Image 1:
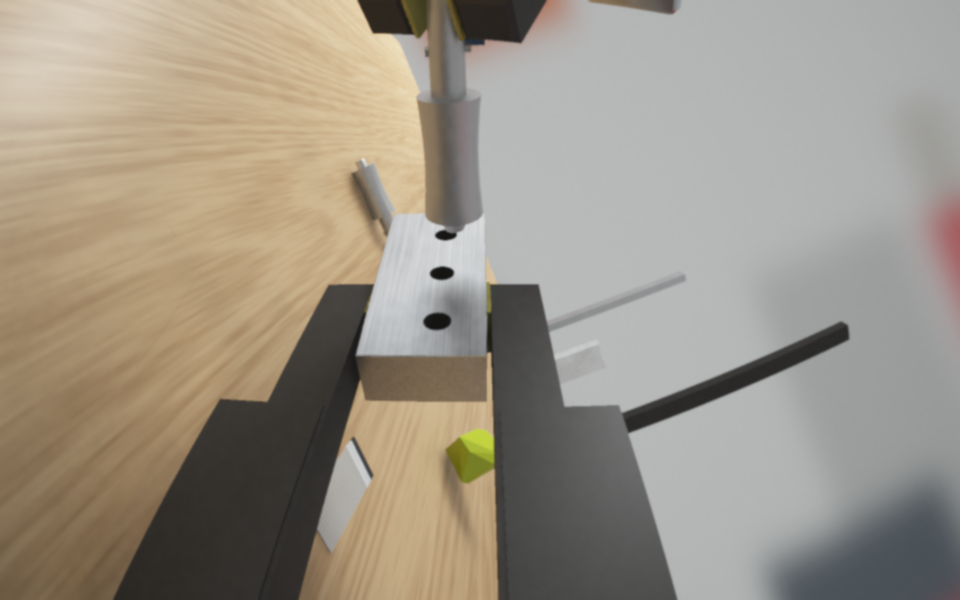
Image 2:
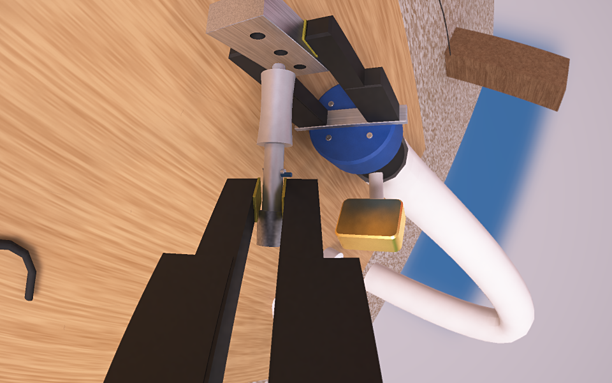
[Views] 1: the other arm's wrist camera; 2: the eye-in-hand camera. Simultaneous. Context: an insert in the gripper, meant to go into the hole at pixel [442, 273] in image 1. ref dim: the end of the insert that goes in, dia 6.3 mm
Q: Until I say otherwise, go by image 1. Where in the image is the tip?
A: [454, 228]
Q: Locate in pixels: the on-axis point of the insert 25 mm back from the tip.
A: [450, 144]
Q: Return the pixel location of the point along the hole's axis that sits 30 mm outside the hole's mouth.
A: [437, 174]
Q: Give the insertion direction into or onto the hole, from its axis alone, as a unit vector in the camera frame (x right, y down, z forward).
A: [0.00, 0.79, 0.61]
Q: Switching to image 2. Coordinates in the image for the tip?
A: [279, 65]
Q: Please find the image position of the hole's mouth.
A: [280, 52]
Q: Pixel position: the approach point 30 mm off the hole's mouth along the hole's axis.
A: [278, 109]
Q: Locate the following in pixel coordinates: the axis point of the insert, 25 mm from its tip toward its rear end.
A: [276, 115]
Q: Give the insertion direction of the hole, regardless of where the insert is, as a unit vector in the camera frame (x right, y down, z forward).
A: [0.02, -1.00, 0.02]
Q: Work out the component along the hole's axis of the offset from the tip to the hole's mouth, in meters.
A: 0.010
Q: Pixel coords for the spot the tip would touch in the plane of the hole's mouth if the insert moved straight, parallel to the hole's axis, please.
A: [279, 45]
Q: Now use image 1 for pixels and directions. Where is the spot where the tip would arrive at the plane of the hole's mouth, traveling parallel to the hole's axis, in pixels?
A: [455, 258]
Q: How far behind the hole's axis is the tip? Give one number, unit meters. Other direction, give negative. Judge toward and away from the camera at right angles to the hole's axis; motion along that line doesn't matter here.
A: 0.007
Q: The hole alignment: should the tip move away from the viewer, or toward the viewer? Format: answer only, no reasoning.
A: toward
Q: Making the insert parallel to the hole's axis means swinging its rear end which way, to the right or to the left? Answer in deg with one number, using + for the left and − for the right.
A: -1.0
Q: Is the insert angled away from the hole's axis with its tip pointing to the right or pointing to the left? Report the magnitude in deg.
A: 1.0° right
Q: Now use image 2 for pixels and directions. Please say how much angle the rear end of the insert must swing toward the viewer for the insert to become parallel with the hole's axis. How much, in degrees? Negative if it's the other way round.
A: 0.1
